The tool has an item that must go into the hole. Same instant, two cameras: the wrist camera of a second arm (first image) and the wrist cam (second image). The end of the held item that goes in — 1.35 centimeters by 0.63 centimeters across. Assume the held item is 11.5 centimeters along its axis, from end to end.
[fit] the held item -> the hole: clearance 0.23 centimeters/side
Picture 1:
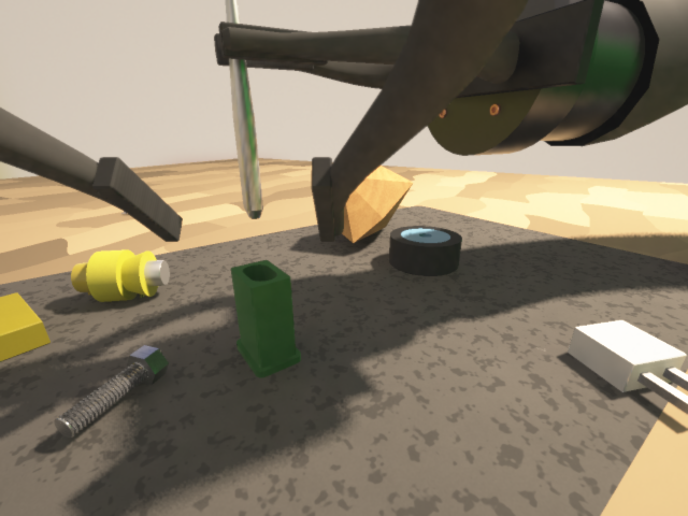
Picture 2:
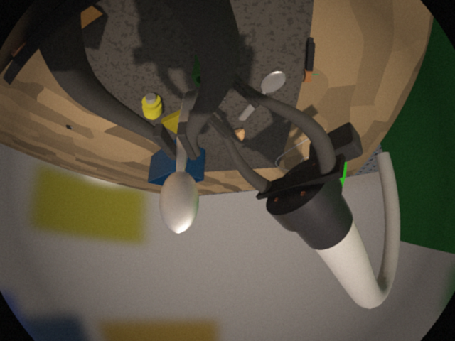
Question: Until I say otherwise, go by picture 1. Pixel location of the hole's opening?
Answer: (259, 272)

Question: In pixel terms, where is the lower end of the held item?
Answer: (254, 216)

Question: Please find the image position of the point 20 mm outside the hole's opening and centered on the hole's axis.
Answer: (254, 223)

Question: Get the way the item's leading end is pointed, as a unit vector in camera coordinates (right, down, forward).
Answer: [0.00, 0.93, 0.38]

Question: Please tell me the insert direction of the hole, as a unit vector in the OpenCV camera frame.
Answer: [0.00, 0.93, 0.38]

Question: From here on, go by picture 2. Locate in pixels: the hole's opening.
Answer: (205, 79)

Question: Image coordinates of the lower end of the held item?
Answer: (191, 92)

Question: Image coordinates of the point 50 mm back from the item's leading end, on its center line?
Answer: (183, 140)

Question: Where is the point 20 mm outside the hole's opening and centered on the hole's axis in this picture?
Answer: (203, 92)

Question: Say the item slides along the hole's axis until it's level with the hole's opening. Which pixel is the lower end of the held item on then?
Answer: (194, 78)

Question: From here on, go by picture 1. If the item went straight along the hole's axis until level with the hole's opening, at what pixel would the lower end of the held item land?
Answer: (259, 263)

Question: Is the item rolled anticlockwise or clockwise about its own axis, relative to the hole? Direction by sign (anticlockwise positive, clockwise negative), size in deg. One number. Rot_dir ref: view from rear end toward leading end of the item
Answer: -9.2

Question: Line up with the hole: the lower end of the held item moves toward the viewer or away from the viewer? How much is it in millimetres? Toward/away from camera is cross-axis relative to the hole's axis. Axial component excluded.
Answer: toward, 10.4 mm

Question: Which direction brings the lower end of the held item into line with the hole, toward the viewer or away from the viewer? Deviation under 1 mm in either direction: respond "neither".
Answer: toward

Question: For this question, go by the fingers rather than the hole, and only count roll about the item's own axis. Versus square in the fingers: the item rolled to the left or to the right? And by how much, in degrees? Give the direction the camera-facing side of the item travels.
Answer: right, 1.1°
